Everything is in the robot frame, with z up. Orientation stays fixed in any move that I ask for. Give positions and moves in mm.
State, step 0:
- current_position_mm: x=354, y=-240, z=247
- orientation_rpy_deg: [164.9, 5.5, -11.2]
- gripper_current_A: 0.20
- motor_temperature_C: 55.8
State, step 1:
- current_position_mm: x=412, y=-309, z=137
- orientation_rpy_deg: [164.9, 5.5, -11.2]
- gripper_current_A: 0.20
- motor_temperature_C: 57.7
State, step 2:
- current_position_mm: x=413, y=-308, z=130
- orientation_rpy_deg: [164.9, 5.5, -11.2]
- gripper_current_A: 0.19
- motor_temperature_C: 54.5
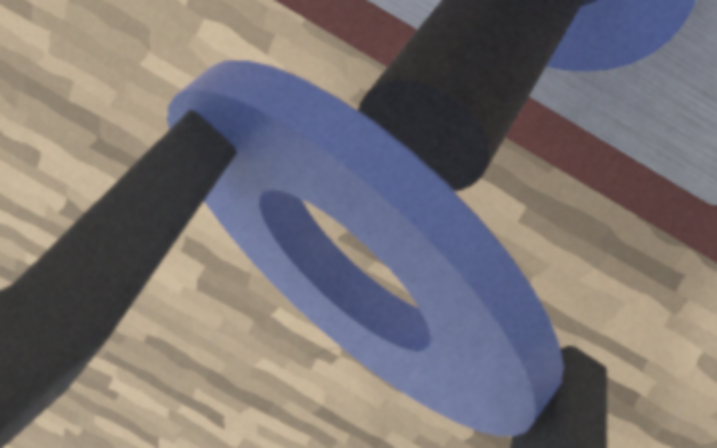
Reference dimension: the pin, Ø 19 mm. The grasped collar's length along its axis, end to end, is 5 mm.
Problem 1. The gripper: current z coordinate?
130 mm

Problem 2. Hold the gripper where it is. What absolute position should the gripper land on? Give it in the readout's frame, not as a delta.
x=413, y=-308, z=130

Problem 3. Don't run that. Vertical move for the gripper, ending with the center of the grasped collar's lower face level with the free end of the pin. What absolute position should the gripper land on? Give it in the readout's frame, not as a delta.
x=413, y=-308, z=111

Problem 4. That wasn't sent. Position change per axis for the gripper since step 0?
x=59, y=-68, z=-117
